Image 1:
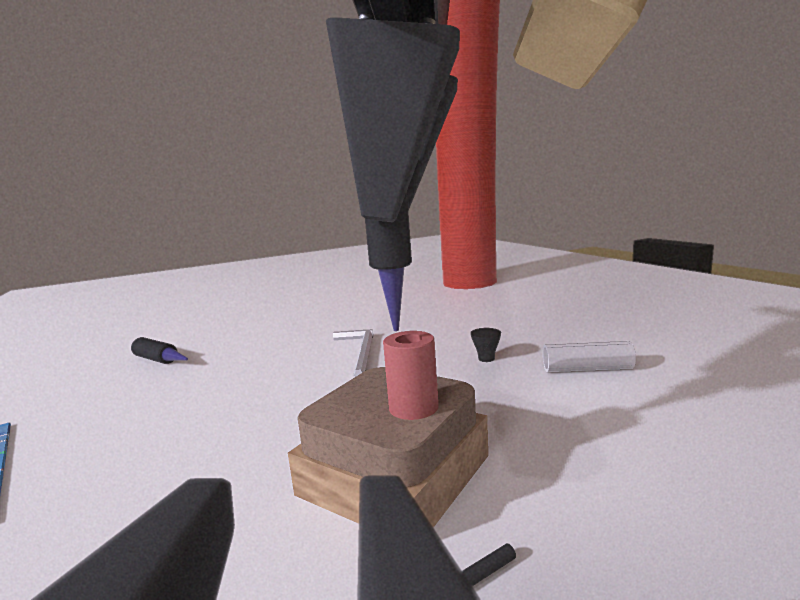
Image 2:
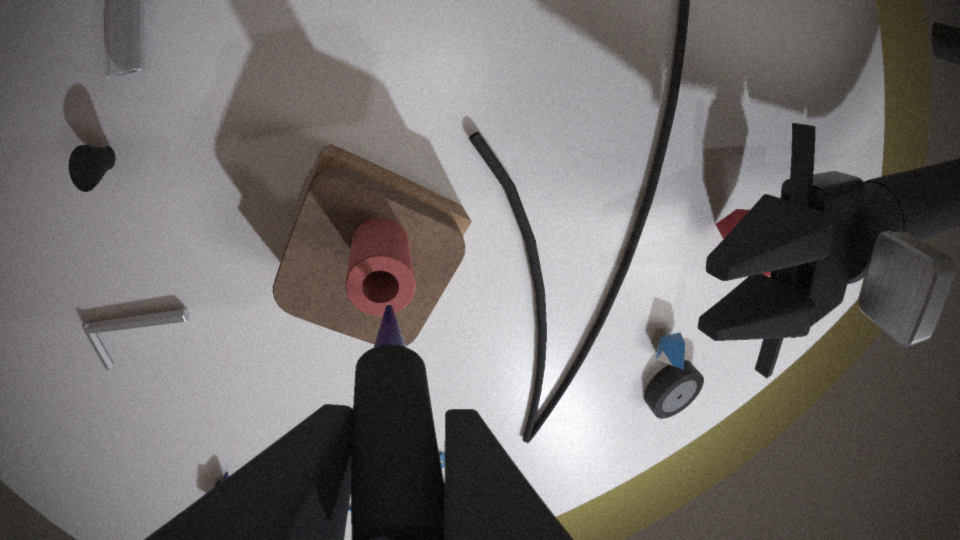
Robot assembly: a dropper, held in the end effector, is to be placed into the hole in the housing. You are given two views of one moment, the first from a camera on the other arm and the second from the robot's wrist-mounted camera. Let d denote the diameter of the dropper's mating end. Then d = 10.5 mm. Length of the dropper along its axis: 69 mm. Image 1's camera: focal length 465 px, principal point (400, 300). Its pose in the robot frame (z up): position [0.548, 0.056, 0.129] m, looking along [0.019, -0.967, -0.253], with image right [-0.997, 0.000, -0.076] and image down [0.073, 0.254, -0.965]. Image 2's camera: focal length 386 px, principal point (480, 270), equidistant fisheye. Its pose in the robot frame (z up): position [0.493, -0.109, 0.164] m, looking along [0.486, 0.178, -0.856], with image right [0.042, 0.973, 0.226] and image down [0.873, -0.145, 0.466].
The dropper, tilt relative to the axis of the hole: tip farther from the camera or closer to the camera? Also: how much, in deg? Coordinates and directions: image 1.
closer, 1°
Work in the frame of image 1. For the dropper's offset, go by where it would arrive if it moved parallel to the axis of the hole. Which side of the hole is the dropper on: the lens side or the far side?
the lens side
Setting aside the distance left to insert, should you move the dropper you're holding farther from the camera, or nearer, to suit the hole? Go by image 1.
Farther
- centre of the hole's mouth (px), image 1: (408, 338)
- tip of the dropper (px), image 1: (396, 330)
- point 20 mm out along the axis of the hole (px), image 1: (404, 289)
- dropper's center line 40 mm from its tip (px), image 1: (387, 227)
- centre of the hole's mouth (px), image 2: (380, 287)
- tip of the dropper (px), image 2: (389, 307)
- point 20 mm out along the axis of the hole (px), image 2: (381, 328)
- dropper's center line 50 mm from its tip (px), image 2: (395, 456)
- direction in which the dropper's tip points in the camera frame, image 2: [-0.20, -0.47, 0.86]
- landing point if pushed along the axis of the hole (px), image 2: (388, 299)
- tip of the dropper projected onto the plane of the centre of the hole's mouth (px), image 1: (397, 340)
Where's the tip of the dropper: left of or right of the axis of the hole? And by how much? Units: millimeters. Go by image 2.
right, 2 mm
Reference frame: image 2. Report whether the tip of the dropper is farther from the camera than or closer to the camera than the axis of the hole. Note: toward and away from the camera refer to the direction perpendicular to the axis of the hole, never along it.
farther
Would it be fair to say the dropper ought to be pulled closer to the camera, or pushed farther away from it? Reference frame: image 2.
pulled
